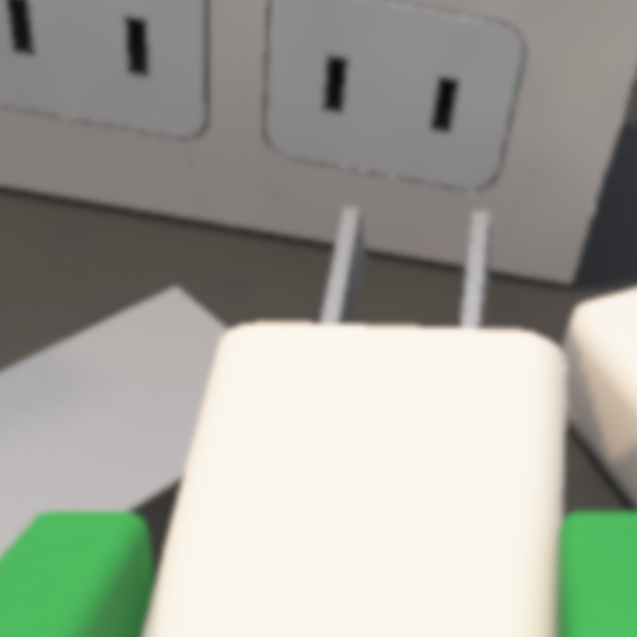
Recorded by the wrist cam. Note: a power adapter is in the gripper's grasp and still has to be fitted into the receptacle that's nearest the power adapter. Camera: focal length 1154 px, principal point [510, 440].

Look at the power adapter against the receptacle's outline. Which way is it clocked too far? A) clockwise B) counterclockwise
B
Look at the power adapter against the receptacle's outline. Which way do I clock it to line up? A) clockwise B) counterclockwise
A
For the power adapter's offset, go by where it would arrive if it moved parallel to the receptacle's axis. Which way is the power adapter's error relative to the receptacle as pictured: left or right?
Right
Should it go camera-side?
No.
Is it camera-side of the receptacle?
Yes.
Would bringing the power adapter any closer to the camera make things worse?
Yes
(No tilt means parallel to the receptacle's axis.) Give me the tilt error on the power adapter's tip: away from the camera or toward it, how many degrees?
Toward the camera, 7°
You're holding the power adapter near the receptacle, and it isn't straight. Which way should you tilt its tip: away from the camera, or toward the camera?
away
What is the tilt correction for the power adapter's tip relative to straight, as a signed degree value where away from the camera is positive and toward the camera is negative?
+7°
